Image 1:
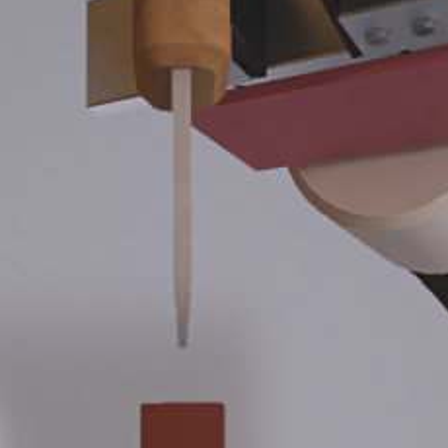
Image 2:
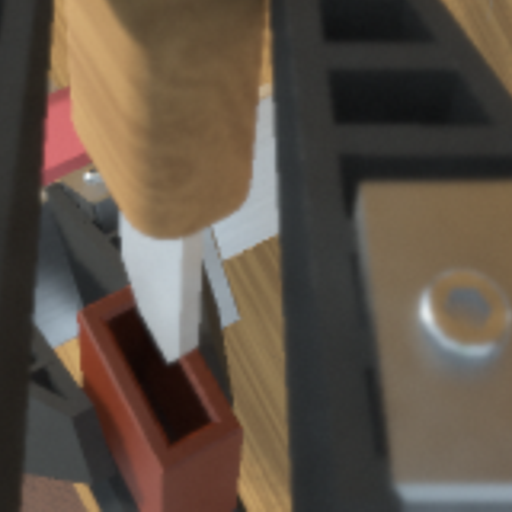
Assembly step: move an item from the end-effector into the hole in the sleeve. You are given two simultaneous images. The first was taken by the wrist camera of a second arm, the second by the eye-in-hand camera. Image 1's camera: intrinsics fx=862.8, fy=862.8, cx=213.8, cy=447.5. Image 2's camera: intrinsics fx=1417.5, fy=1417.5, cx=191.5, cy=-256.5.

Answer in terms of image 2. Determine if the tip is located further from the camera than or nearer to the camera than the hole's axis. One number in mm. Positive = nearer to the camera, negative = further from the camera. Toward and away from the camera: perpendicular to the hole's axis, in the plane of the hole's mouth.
0
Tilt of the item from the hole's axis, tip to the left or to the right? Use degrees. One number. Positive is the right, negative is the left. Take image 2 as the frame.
0
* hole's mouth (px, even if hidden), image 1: [182, 406]
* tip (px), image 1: [182, 344]
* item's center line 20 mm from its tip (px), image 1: [182, 199]
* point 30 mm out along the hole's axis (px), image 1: [181, 187]
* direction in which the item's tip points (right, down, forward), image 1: [0.00, 1.00, 0.00]
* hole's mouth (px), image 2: [157, 367]
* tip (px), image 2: [158, 334]
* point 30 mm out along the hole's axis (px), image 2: [159, 230]
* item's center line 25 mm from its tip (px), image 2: [159, 213]
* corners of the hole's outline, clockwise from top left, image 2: [105, 318], [145, 298], [213, 419], [170, 442]
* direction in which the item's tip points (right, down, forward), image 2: [-0.02, 0.76, 0.65]
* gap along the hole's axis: 8 mm
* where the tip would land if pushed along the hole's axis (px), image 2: [157, 369]
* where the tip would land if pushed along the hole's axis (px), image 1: [183, 406]
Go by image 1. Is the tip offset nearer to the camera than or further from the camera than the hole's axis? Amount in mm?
0 mm
